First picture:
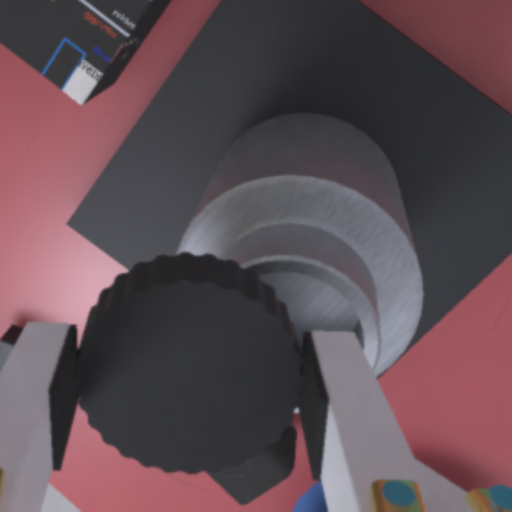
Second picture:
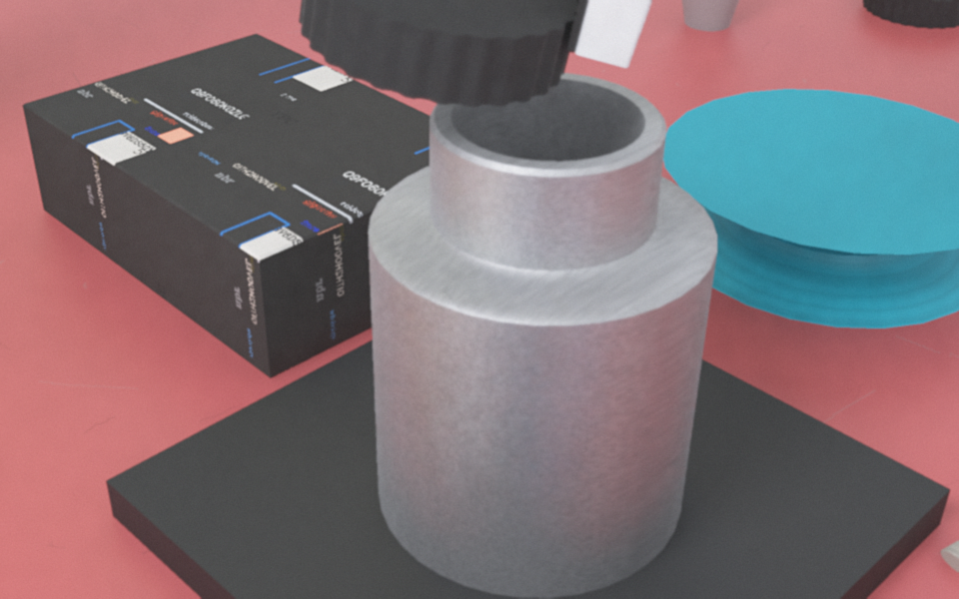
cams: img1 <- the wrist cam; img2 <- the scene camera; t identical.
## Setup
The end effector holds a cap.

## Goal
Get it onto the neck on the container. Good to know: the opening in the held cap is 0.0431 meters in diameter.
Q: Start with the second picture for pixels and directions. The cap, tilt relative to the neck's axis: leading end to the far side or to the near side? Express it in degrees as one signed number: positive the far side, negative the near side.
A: 2

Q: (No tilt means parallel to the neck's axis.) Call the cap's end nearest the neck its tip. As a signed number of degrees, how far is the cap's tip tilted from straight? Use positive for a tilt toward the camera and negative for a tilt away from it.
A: -2°

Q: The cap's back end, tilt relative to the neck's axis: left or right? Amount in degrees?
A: 10 degrees right

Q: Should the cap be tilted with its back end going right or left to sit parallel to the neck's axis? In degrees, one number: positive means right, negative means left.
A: -10

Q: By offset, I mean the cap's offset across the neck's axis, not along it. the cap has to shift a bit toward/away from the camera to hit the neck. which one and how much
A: toward, 6 mm

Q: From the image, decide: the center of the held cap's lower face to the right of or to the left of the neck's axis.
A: left

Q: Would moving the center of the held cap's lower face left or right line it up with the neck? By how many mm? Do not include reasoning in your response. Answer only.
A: 21 mm right
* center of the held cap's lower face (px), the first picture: (189, 348)
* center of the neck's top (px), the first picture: (287, 339)
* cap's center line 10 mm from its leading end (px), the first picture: (188, 376)
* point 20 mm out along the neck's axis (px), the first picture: (281, 392)
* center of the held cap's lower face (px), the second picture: (433, 40)
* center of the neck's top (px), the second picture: (547, 116)
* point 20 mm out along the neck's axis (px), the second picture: (553, 8)
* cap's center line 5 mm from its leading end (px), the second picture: (438, 14)
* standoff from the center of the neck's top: 12 mm
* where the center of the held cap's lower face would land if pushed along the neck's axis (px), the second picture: (434, 101)
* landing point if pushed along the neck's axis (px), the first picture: (198, 320)

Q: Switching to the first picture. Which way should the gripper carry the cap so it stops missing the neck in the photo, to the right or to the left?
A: It should carry it to the right.

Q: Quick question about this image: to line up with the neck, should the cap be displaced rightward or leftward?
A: It should be displaced rightward.
